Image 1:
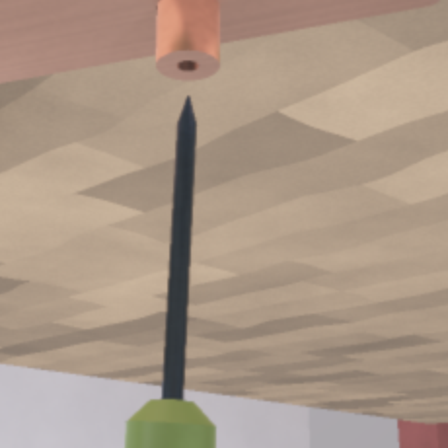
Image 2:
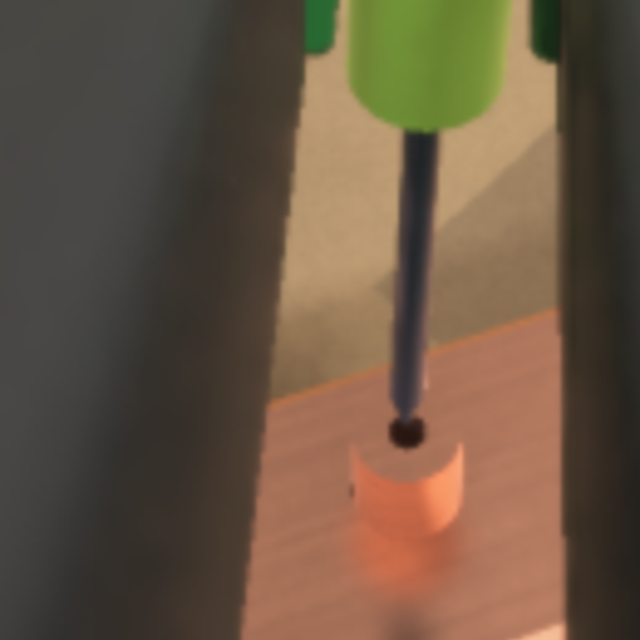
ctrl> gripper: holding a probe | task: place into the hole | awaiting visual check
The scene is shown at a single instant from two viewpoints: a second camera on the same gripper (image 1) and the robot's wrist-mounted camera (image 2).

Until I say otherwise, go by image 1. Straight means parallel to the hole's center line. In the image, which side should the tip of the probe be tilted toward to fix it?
Left

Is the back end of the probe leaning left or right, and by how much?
Left, 2°

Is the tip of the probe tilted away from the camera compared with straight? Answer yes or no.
no

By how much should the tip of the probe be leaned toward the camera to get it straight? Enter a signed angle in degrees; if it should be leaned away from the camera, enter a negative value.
-3°

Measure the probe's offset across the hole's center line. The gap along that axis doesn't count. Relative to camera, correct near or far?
Far

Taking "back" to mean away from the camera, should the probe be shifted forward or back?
back

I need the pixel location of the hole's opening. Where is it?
(187, 65)

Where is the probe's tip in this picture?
(188, 95)

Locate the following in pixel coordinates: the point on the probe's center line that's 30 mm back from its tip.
(172, 407)

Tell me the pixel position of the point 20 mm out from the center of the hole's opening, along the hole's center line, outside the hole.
(184, 252)

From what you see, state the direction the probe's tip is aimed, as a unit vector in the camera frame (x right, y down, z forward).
[0.06, -0.95, 0.31]

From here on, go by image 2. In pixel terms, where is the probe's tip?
(404, 422)

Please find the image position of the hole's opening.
(407, 431)

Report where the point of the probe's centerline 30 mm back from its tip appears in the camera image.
(424, 87)

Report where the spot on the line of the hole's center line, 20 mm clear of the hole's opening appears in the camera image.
(406, 240)

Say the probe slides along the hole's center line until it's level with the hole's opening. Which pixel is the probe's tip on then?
(405, 461)

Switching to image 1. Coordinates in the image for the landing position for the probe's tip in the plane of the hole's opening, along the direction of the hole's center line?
(189, 56)

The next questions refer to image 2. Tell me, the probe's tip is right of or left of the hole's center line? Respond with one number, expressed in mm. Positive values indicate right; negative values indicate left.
-0.2

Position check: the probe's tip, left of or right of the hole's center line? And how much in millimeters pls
Left, 0.2 mm
